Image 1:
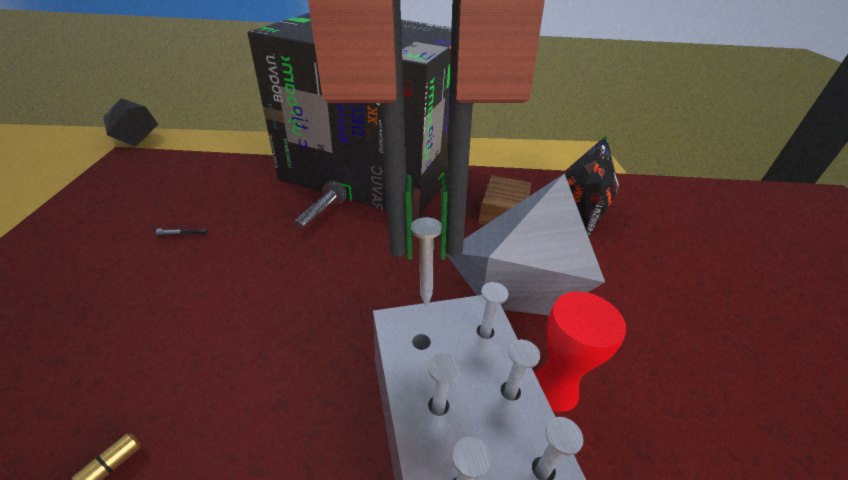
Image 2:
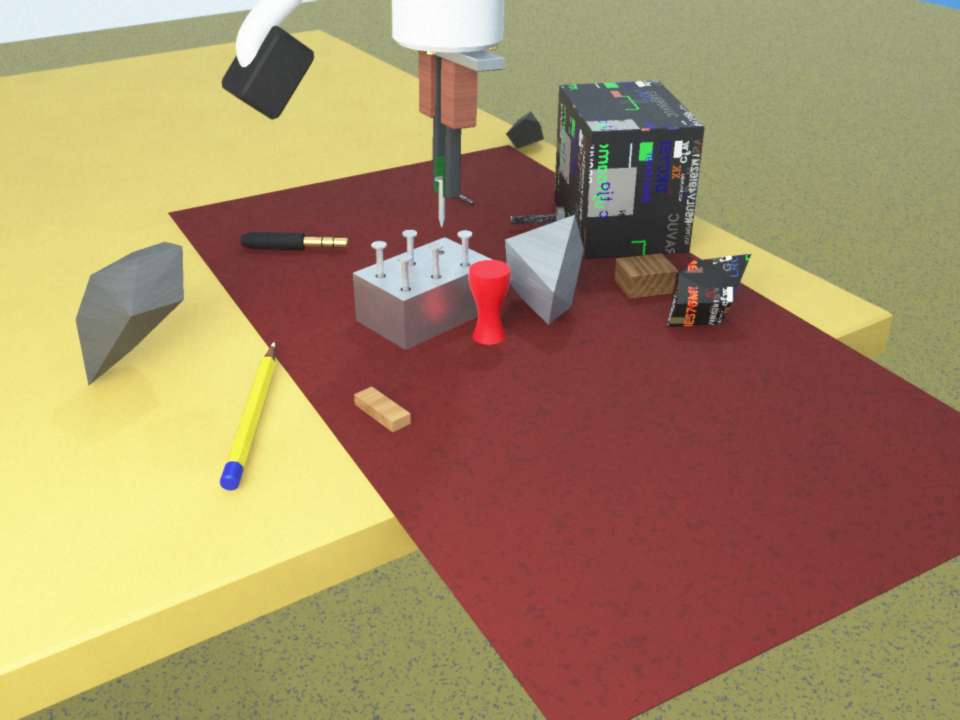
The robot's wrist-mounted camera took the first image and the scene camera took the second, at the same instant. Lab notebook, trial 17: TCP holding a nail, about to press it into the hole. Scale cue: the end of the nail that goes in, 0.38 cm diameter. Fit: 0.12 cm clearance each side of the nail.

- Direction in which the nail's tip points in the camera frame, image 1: [0.00, 0.80, 0.60]
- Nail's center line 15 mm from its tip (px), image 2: x=441, y=202
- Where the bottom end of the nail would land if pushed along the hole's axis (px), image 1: x=423, y=338
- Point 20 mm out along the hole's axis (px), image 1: x=424, y=301
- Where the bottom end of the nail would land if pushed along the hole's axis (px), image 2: x=442, y=252
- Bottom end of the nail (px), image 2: x=441, y=227
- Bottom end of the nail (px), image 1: x=426, y=306
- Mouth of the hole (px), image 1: x=421, y=341
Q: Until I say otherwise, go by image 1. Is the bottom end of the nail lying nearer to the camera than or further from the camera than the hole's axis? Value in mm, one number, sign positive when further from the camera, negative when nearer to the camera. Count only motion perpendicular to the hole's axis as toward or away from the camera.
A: 1.3
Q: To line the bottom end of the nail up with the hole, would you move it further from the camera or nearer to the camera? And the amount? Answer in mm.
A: 1.3 mm nearer
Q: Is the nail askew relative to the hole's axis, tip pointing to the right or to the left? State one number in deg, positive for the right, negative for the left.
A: 3
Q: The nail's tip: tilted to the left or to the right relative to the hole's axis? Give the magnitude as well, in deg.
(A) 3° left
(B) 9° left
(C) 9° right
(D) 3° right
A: D
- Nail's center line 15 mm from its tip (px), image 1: x=426, y=269
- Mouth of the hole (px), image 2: x=439, y=252
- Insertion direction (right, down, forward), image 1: [-0.06, 0.76, 0.64]
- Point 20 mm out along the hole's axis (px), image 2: x=439, y=221
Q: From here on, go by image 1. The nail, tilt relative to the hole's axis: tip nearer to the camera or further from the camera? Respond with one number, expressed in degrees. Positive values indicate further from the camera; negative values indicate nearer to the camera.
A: -3
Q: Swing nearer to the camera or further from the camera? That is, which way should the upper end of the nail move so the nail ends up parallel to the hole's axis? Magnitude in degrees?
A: 3° nearer
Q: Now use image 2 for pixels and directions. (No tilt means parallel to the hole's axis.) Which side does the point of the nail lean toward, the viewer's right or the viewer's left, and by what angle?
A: The viewer's left, 2°
